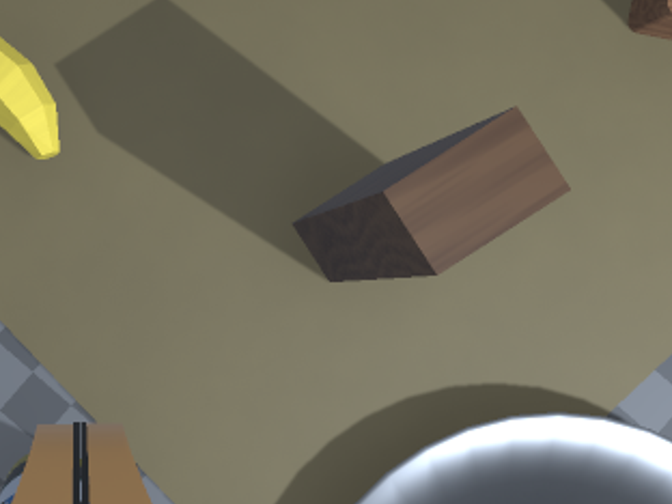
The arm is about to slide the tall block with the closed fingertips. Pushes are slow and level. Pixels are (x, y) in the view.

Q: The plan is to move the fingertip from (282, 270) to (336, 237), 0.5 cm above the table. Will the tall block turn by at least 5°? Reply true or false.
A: false
